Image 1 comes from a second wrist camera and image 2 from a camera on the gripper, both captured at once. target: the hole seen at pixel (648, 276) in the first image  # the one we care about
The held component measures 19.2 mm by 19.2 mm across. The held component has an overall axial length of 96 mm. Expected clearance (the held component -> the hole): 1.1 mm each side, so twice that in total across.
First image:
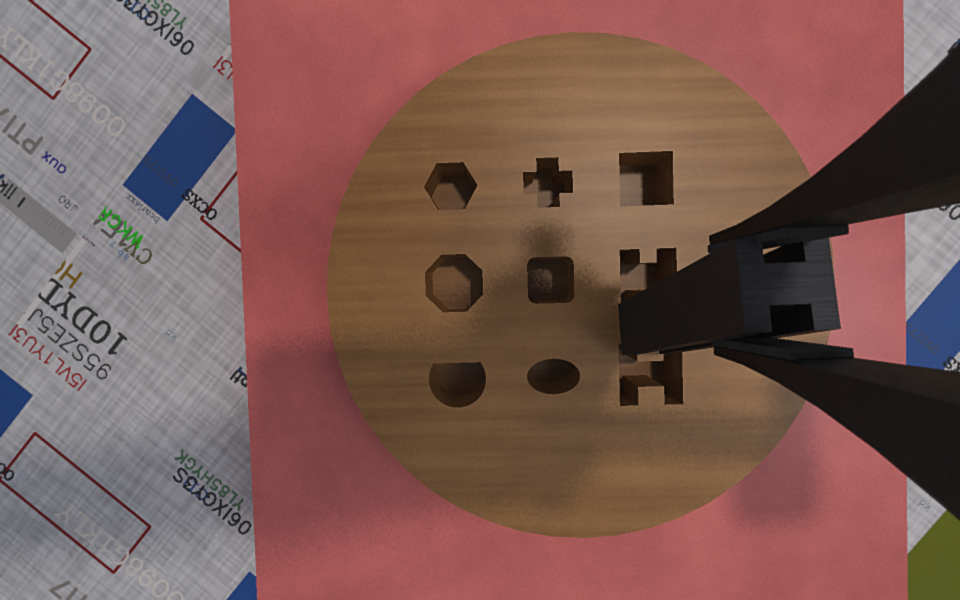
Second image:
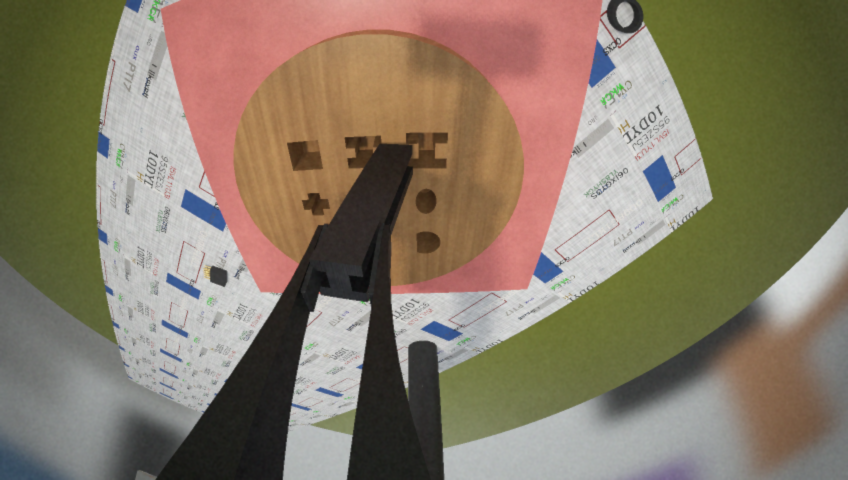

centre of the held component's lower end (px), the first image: [645, 328]
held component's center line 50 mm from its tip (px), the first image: [697, 312]
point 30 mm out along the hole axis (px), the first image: [673, 276]
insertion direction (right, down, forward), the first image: [0.03, -0.03, 1.00]
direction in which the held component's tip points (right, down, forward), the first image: [0.00, 0.15, 0.99]
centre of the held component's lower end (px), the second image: [396, 159]
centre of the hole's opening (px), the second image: [364, 152]
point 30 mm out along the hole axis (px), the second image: [357, 179]
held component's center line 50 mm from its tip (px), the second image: [373, 207]
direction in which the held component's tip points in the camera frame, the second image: [0.15, -0.64, 0.75]
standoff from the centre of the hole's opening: 4.3 mm
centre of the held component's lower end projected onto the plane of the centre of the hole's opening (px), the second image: [396, 155]
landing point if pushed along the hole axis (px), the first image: [642, 327]
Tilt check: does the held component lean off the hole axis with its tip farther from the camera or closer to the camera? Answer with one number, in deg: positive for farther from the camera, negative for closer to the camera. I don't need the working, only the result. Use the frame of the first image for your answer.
0
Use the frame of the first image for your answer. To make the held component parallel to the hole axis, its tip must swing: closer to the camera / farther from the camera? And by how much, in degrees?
0°
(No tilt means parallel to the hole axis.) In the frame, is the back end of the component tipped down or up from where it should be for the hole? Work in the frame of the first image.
up
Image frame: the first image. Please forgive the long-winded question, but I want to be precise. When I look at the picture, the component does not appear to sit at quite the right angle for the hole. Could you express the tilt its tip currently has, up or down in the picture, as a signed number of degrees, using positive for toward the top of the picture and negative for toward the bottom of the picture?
-11°
